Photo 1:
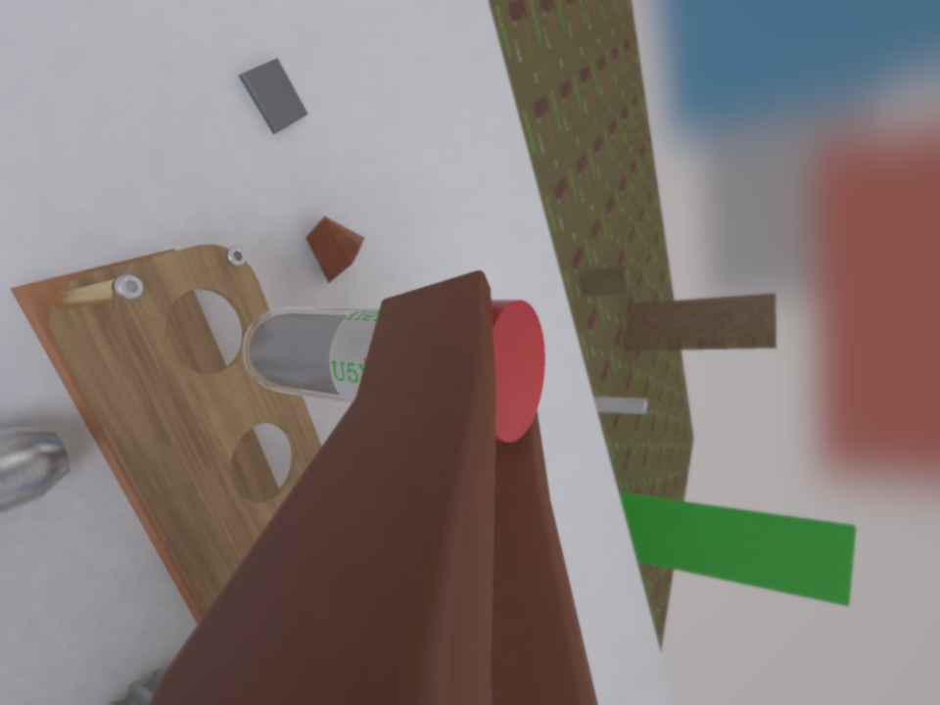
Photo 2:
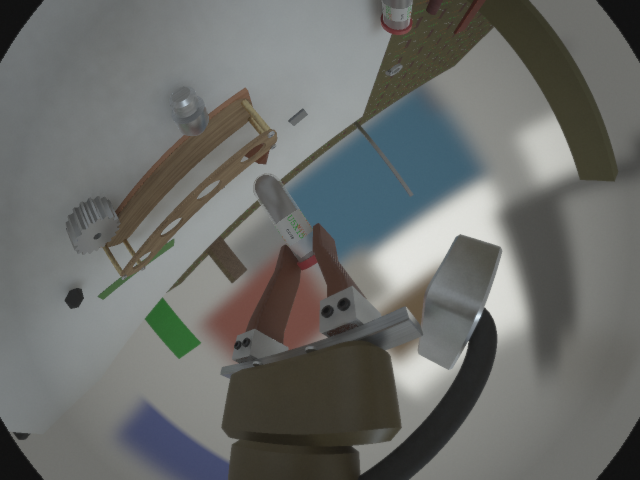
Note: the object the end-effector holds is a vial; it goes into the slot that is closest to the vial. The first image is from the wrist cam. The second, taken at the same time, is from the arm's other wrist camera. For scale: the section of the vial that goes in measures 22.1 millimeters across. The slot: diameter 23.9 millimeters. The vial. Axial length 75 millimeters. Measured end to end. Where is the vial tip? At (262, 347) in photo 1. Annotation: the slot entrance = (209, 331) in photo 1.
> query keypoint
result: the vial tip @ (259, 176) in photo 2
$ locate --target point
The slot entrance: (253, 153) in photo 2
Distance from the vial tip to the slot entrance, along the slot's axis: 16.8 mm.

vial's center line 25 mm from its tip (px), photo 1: (328, 353)
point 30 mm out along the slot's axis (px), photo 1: (283, 322)
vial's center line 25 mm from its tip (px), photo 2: (277, 203)
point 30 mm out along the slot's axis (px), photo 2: (277, 183)
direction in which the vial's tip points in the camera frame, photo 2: [-0.55, -0.83, -0.11]
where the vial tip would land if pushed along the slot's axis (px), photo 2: (246, 159)
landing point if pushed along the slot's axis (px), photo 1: (223, 350)
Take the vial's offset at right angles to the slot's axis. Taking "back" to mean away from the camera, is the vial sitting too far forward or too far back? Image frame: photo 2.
too far back
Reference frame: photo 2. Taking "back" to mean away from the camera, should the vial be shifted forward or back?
forward
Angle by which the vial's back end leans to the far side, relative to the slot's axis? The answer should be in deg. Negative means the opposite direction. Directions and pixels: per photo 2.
-4.6
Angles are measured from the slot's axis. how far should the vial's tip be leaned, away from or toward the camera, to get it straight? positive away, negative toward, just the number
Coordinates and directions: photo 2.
-4.6°
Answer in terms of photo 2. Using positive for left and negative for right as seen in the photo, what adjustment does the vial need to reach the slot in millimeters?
-6.7 mm
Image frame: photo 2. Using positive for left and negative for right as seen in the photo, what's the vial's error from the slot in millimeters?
+6.7 mm
